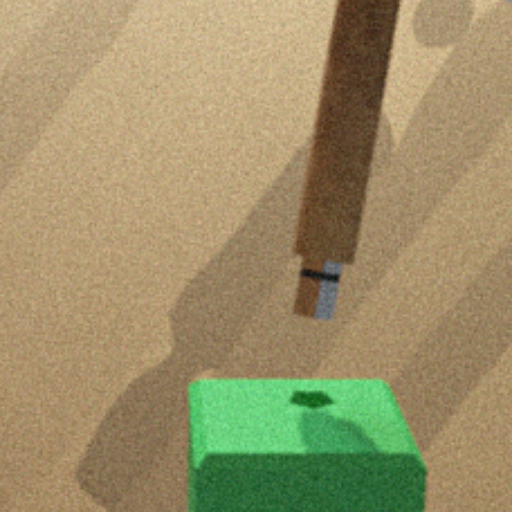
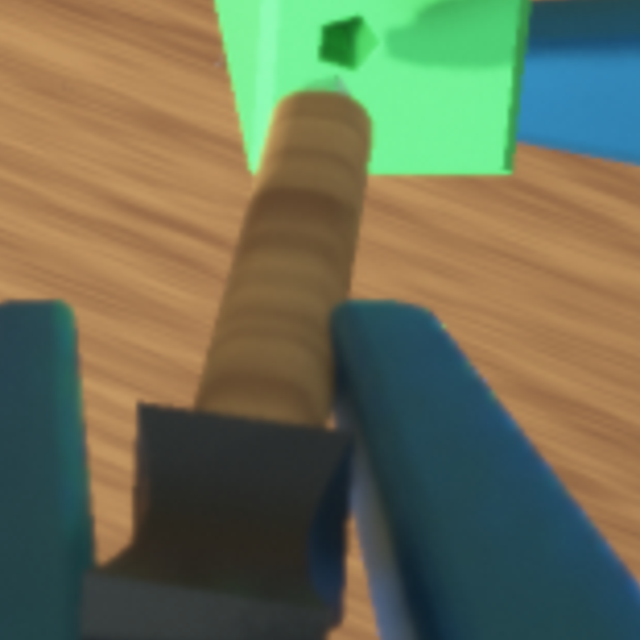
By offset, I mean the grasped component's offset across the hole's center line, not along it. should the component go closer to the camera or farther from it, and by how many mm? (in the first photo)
closer to the camera, 2.3 mm
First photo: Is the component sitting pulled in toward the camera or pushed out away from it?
Pushed out away from the camera, 2.3 mm.
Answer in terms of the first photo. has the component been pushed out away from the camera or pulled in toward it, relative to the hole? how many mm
pushed out away from the camera, 2.3 mm
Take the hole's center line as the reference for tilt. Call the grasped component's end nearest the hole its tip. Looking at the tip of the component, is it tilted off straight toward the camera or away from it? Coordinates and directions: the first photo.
Toward
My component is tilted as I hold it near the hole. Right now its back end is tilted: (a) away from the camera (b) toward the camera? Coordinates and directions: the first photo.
a
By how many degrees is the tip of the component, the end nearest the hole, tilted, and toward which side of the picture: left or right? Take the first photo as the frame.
8° to the left
